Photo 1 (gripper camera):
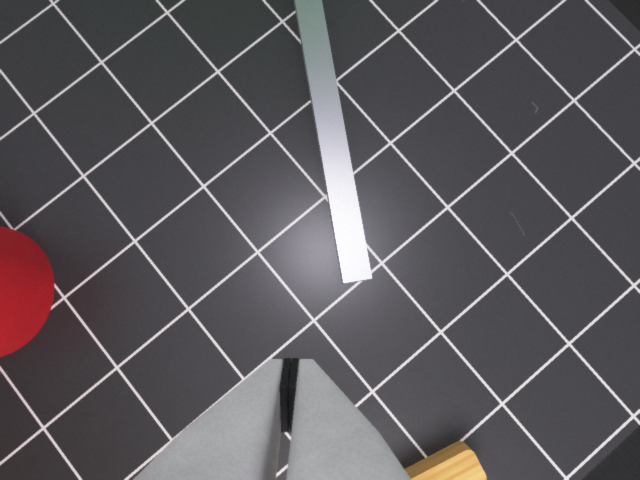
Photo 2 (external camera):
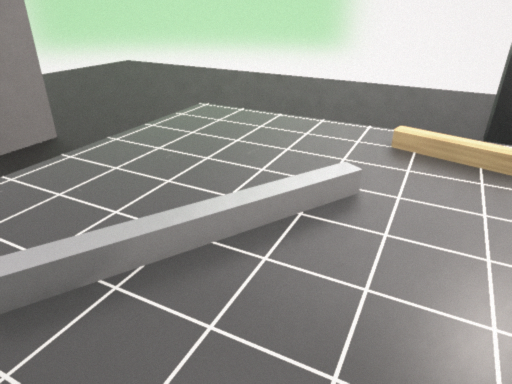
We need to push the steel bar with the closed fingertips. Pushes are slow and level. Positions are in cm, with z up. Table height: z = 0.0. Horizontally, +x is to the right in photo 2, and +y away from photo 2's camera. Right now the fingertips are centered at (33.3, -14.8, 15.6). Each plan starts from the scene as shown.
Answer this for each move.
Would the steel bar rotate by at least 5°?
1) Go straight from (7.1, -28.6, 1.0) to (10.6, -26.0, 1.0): No
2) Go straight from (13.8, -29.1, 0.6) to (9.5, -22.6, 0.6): Yes
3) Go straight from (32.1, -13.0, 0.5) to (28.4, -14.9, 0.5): No
